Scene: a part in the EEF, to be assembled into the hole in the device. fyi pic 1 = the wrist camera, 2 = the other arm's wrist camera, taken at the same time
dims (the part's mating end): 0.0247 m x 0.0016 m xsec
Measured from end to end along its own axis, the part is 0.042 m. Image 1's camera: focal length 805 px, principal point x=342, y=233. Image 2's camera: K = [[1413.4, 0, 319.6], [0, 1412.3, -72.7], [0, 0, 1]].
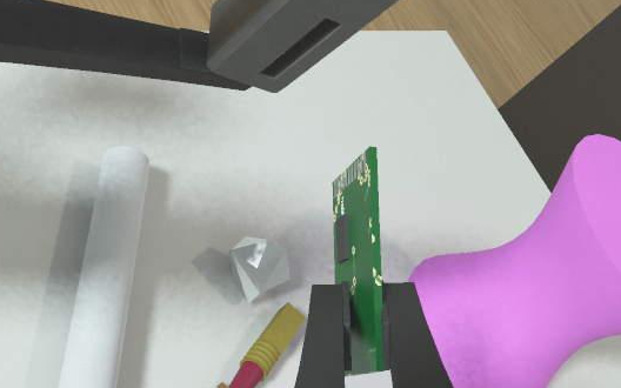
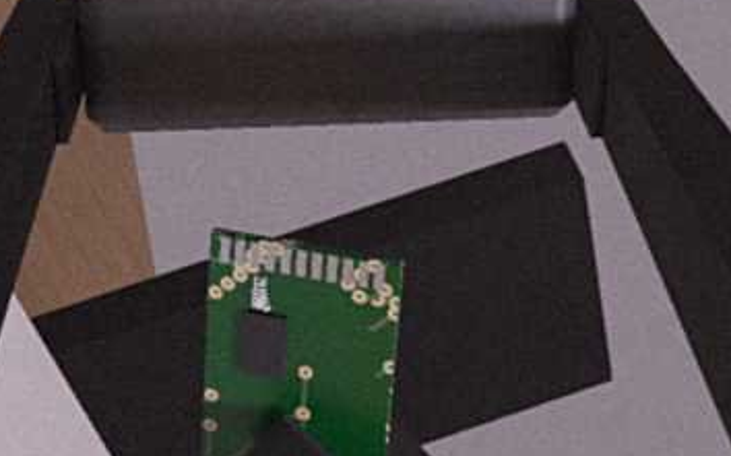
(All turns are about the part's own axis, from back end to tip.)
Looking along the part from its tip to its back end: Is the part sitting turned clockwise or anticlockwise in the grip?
anticlockwise
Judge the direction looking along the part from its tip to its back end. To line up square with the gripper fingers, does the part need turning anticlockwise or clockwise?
clockwise
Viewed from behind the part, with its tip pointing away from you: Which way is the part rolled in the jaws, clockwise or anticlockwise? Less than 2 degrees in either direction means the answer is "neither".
clockwise
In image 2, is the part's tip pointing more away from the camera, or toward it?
toward
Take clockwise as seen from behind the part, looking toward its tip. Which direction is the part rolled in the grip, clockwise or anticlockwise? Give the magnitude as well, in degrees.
clockwise, 17.0 degrees
